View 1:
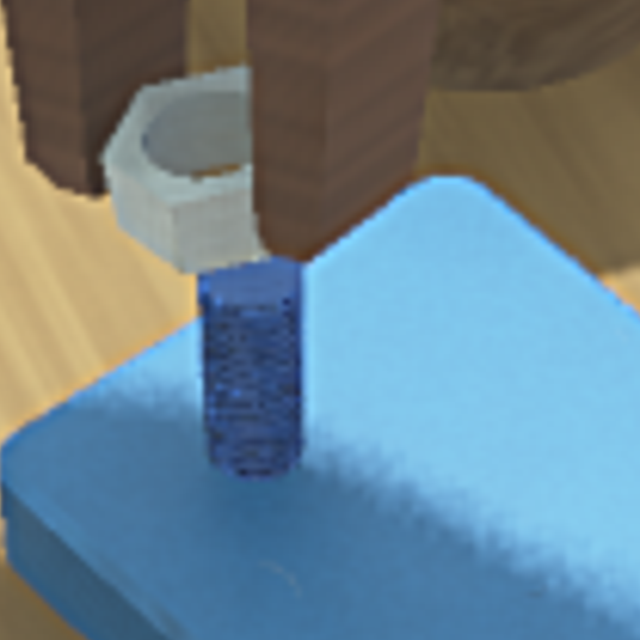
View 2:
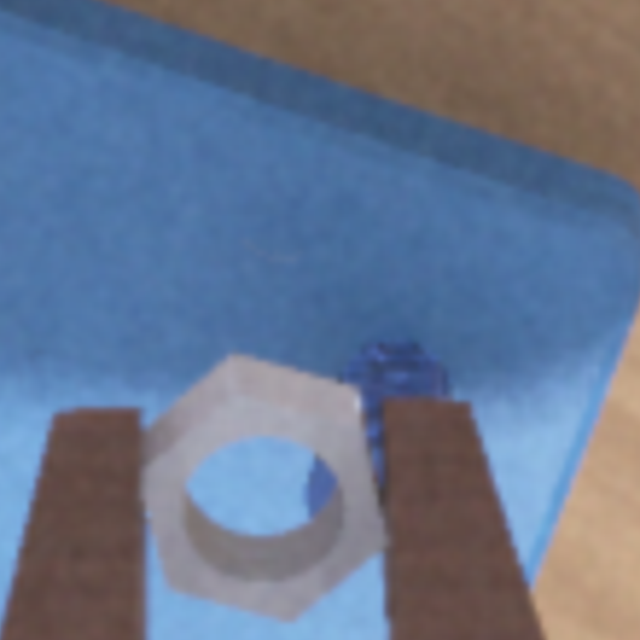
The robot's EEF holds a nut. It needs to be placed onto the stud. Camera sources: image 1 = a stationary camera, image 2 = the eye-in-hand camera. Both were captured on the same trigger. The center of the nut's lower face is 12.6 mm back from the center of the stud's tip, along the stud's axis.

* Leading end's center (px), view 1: (224, 209)
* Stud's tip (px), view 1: (250, 269)
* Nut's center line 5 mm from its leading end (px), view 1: (208, 135)
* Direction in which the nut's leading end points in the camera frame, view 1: [0.11, 0.65, 0.75]
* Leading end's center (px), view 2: (261, 464)
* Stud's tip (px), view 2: (364, 499)
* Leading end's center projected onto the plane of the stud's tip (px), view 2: (299, 363)
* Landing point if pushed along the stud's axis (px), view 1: (230, 371)
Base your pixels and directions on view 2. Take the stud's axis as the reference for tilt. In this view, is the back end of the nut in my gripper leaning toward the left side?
No
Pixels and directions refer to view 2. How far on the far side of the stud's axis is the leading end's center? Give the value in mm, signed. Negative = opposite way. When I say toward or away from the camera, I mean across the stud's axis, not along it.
-5.8
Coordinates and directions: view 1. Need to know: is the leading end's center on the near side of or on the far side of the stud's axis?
Near side
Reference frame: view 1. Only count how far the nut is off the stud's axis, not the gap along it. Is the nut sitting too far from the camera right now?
No
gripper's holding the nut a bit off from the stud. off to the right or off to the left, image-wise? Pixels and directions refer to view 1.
to the left
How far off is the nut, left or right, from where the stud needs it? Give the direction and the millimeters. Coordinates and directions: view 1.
1.3 mm left
